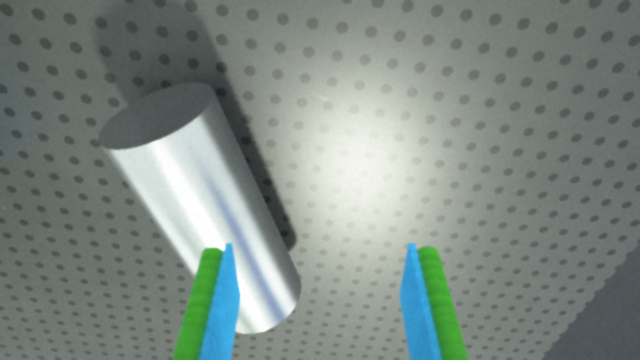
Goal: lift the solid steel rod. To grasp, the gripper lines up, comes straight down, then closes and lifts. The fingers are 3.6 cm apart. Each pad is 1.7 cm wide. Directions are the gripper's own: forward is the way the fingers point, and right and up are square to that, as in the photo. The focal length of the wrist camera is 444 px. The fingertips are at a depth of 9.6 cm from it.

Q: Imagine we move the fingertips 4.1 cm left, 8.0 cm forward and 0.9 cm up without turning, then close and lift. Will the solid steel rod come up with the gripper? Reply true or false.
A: false

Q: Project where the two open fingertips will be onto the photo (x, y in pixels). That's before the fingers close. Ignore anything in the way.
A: [149, 72] and [254, 72]

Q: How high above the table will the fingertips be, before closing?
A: 1.0 cm

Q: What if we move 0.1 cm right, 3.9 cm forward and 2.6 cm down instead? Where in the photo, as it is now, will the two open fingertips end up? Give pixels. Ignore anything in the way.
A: [268, 230] and [380, 230]

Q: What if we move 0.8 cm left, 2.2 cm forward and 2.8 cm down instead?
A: [233, 274] and [355, 274]

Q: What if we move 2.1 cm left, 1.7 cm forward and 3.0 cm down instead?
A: [186, 294] and [310, 294]

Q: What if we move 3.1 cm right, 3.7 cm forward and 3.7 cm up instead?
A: [377, 37] and [534, 37]

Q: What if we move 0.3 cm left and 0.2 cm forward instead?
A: [226, 263] and [390, 263]

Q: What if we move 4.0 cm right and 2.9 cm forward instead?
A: [401, 185] and [535, 185]

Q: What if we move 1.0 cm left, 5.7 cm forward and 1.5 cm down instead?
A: [236, 167] and [342, 167]
